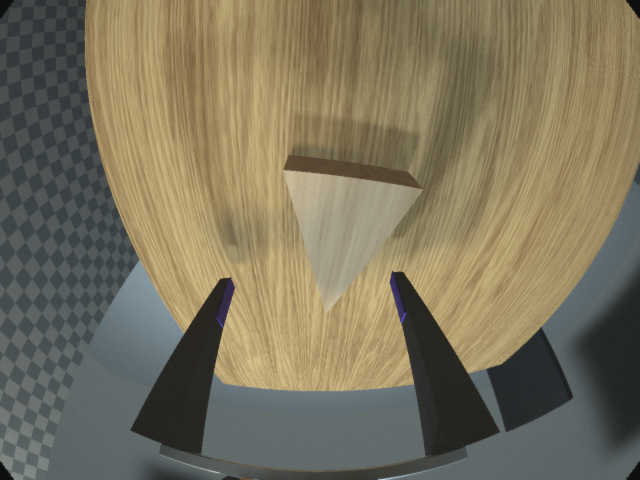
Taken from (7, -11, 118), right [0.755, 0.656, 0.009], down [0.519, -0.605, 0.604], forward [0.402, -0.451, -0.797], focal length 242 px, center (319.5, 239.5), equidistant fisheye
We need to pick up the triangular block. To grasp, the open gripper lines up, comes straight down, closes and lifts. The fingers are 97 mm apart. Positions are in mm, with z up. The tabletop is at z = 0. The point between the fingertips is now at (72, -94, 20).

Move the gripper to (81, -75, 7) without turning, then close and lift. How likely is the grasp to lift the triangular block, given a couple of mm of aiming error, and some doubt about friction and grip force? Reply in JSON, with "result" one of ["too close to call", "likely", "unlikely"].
{"result": "likely"}

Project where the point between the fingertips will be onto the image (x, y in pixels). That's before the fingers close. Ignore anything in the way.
(341, 256)

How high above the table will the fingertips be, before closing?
7 mm

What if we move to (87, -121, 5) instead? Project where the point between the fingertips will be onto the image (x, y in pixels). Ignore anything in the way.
(303, 294)

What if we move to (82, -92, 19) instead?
(324, 286)
